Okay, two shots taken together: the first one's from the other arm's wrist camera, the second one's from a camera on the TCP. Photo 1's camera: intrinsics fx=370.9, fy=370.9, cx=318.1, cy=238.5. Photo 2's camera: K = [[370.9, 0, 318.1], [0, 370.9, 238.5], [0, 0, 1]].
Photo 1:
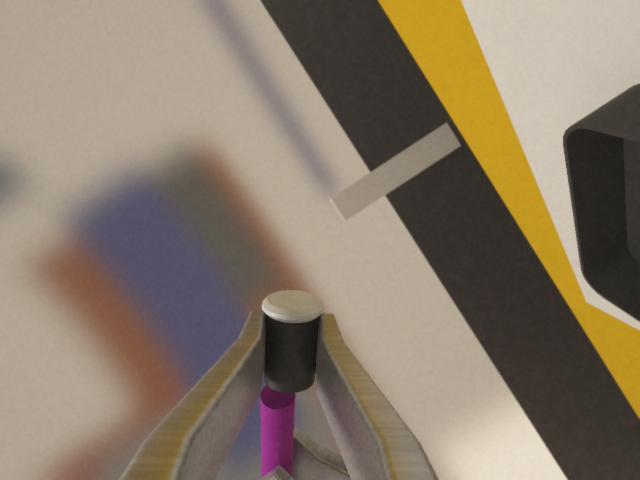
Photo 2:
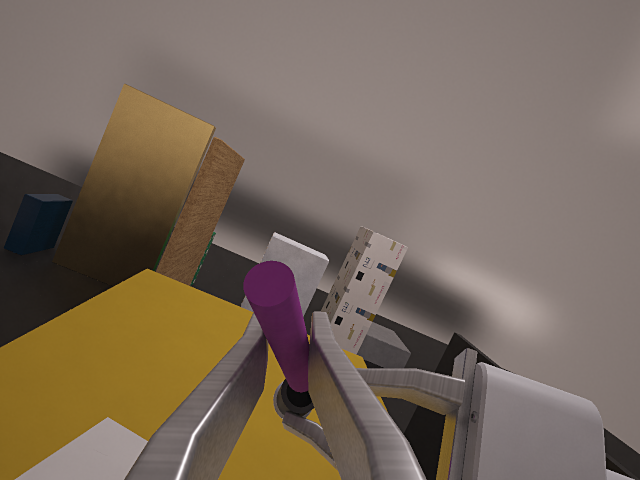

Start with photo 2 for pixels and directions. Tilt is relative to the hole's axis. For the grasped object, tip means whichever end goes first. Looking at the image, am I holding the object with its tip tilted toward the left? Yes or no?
No

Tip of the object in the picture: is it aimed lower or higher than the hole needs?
lower

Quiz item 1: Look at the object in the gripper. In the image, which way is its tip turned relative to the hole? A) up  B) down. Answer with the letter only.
B

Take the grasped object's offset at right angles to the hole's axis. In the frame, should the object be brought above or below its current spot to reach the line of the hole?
Below

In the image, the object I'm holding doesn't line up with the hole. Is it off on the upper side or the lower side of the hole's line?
upper

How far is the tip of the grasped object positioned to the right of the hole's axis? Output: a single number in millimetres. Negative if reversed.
-1.1

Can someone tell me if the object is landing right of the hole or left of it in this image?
It's landing left of it.
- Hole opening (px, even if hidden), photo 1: [289, 377]
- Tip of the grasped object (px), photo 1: [278, 394]
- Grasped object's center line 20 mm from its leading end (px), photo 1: [277, 429]
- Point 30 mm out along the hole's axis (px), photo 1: [286, 446]
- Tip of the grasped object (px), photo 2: [301, 376]
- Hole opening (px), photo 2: [301, 391]
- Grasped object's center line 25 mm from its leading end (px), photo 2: [295, 360]
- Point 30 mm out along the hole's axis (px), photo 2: [311, 379]
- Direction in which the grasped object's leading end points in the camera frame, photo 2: [0.06, 0.57, 0.82]
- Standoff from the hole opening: 9.3 mm
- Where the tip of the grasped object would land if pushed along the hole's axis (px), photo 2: [298, 380]
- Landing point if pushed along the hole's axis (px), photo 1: [278, 372]
